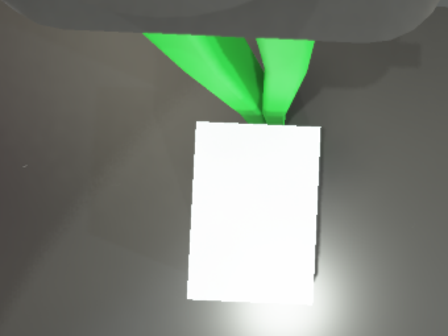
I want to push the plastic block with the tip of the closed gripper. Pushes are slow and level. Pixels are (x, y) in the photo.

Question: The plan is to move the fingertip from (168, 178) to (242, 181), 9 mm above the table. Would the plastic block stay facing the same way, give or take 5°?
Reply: No.
